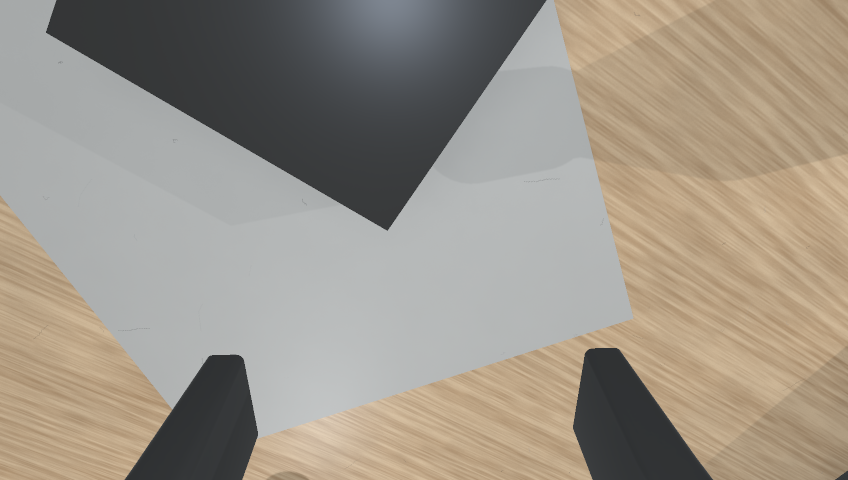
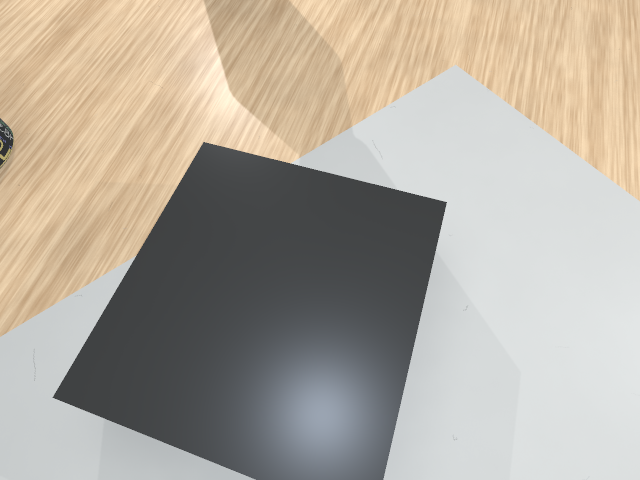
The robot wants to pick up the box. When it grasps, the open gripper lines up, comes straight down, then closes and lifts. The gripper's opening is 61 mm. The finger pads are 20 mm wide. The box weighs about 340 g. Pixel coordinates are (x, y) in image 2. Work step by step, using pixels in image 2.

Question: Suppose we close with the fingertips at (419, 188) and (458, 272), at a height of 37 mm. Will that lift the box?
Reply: Way in: clear.
The fingers overlap it by 14 mm from their tips.
They meet a corner or a slope.
That's too steep for friction to hold.
Answer: No.
